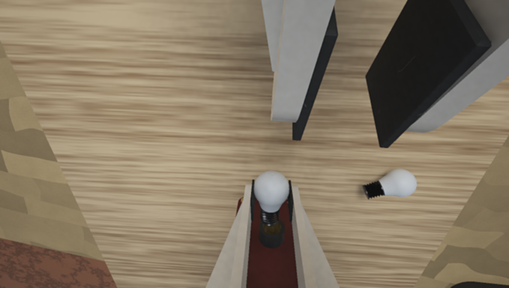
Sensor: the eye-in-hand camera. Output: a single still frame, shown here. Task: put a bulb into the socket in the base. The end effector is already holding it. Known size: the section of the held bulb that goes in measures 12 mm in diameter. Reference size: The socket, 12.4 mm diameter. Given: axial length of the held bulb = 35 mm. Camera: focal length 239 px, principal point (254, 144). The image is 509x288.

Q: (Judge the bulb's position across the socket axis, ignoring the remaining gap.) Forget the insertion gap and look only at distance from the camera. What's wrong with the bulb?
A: Too close to the camera.
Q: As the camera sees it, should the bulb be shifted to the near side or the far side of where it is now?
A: the far side
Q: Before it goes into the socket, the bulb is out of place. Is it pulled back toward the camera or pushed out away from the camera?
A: Pulled back
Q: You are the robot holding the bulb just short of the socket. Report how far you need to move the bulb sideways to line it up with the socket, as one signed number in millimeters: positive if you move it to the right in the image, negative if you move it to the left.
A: +2.3 mm
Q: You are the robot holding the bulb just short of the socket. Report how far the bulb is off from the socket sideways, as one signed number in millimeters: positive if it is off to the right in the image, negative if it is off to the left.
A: -2.3 mm
